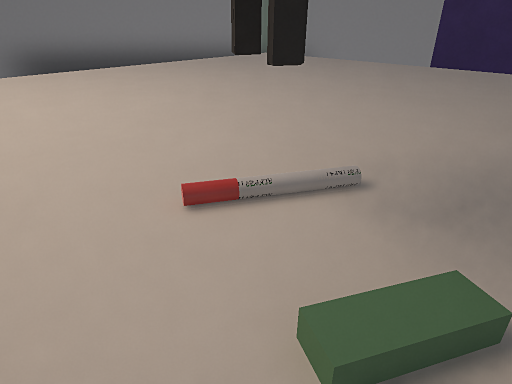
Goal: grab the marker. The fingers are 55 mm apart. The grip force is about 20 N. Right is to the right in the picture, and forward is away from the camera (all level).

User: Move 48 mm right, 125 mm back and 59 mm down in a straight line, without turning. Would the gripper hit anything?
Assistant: No
